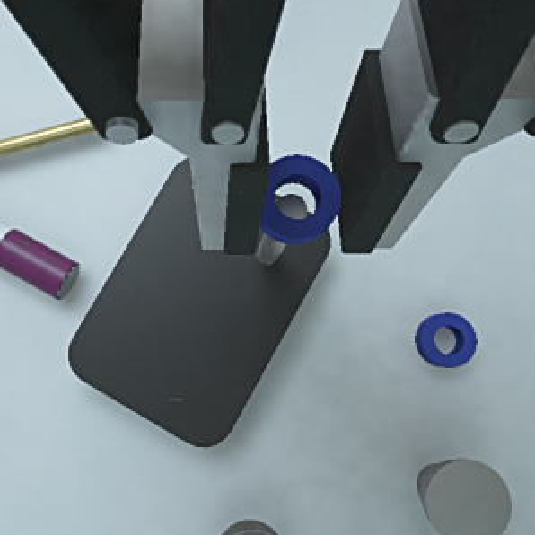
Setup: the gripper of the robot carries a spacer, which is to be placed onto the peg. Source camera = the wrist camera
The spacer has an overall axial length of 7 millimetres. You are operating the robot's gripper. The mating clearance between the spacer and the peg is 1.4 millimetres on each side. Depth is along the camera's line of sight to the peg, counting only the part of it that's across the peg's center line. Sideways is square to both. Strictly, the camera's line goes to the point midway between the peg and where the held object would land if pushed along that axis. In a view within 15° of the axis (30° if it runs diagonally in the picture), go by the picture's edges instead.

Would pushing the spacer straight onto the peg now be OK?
Yes. It's lined up and straight, so push it straight on.
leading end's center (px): (293, 204)
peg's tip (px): (291, 209)
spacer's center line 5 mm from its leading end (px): (296, 198)
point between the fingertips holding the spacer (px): (293, 201)
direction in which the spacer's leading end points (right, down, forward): [0.02, 0.14, 0.99]
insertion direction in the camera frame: [0.02, 0.14, 0.99]
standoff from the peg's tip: 1.1 mm
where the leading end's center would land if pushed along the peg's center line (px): (292, 205)
